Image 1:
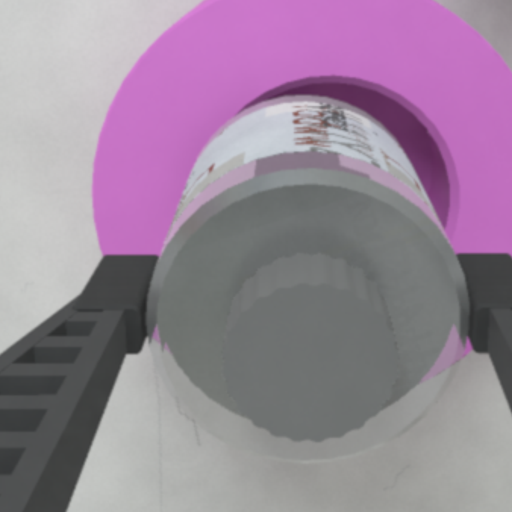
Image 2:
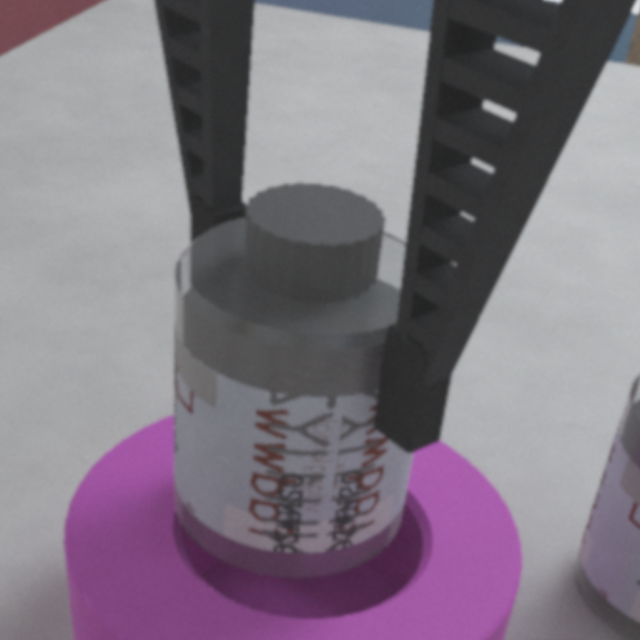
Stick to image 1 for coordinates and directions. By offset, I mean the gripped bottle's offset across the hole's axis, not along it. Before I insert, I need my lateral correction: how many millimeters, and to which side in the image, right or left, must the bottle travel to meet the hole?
6.5 mm, right

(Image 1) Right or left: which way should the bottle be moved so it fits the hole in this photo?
right

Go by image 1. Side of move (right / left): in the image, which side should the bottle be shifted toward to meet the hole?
Right
